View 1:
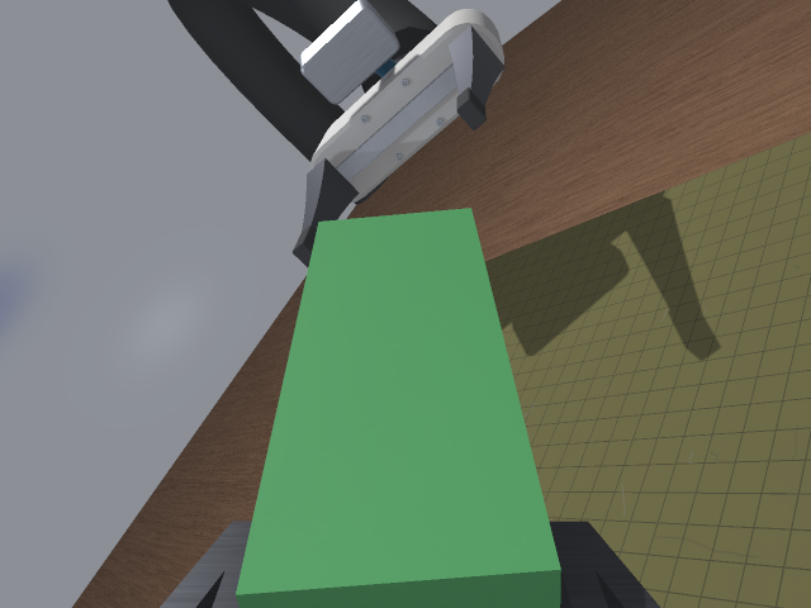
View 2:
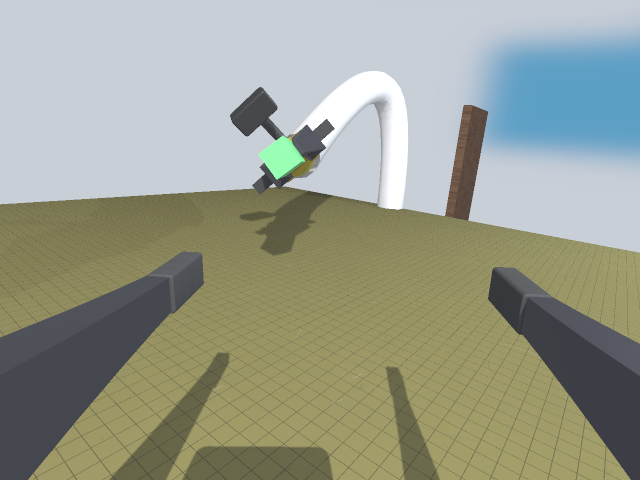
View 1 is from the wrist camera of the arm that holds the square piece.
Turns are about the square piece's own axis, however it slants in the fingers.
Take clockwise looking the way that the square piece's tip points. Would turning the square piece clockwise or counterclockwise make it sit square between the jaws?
Clockwise
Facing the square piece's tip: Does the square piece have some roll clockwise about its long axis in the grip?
Yes
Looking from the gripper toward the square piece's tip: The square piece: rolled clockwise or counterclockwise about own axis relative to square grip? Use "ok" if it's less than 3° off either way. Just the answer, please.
Counterclockwise
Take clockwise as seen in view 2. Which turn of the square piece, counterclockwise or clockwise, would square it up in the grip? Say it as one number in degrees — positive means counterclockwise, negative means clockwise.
5
